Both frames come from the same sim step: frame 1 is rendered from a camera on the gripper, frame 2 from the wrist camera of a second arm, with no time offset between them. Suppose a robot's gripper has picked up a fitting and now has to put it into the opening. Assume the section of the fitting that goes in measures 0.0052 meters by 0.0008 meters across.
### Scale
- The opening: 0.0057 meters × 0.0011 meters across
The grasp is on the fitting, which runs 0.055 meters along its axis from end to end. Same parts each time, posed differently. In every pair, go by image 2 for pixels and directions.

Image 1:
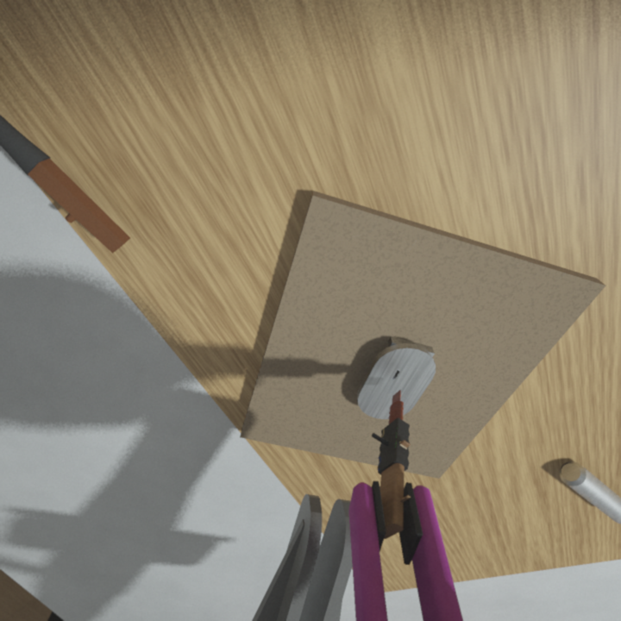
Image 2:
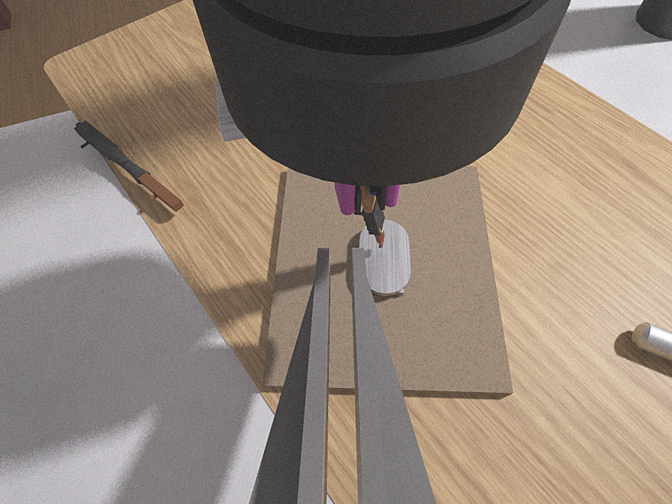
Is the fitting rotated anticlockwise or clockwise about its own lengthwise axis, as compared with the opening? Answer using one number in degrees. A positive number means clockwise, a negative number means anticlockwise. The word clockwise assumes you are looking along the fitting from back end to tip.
14.4
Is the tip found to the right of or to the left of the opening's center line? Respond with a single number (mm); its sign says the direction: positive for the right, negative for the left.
1.3
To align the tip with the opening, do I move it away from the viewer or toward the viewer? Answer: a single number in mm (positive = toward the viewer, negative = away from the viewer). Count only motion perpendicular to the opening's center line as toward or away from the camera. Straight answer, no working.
-3.5
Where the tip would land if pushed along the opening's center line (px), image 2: (381, 250)

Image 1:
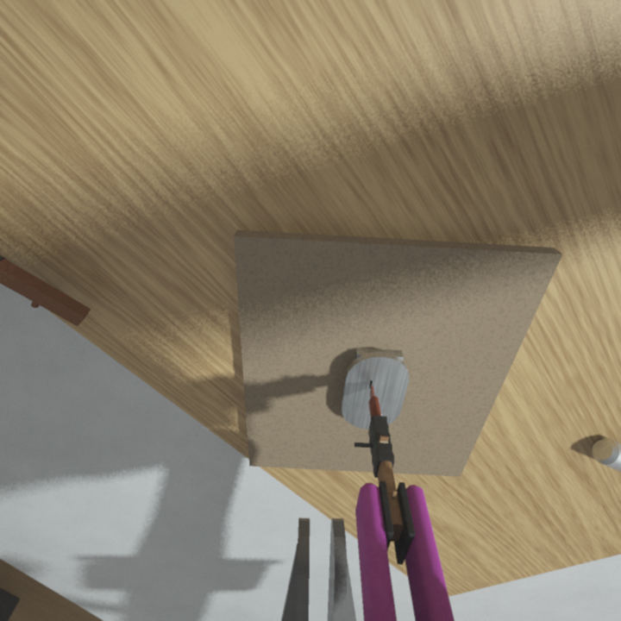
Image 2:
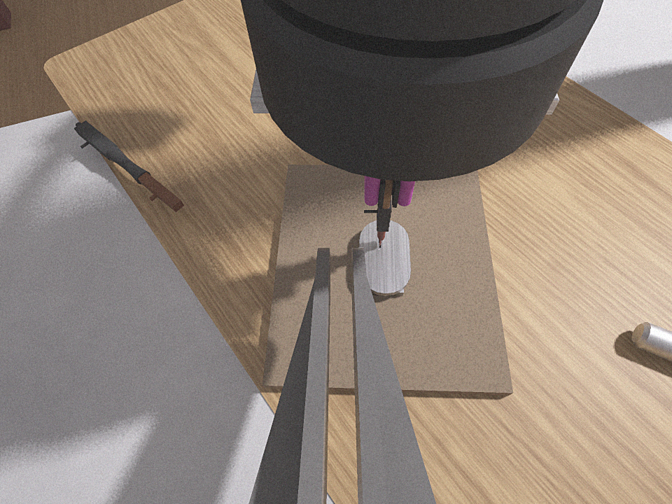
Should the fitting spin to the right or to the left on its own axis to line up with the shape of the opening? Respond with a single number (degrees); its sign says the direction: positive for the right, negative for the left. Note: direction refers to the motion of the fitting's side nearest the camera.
0.0
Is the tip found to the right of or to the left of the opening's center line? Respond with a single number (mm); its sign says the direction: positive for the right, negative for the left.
0.0
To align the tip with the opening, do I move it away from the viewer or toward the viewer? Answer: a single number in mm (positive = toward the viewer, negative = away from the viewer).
0.0
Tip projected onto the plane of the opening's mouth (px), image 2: (379, 244)

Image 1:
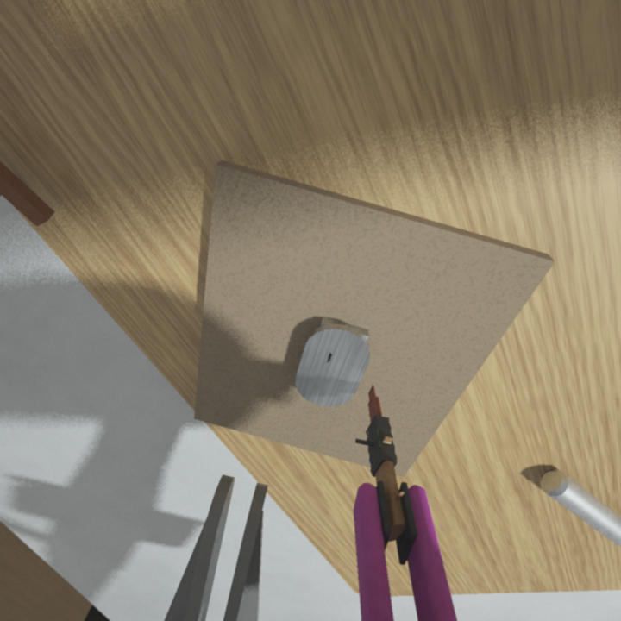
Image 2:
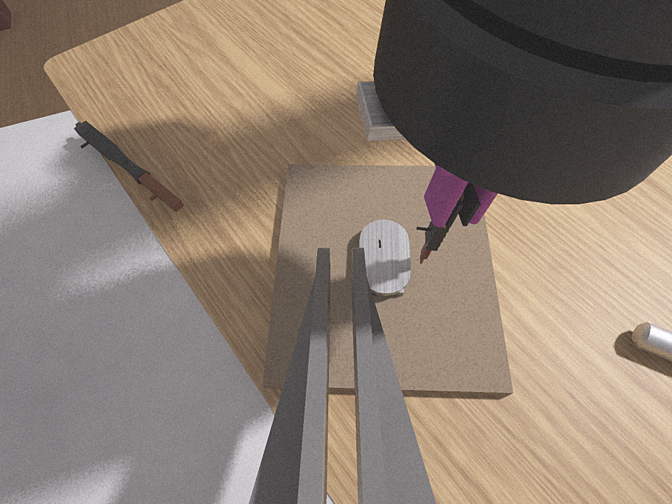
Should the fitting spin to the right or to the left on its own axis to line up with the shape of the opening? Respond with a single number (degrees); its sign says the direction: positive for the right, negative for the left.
2.9
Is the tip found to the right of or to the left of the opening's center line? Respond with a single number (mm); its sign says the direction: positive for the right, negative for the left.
21.6
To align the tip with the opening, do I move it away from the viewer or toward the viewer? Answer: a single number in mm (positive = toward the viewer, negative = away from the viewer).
-4.6
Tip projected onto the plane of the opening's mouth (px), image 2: (420, 260)
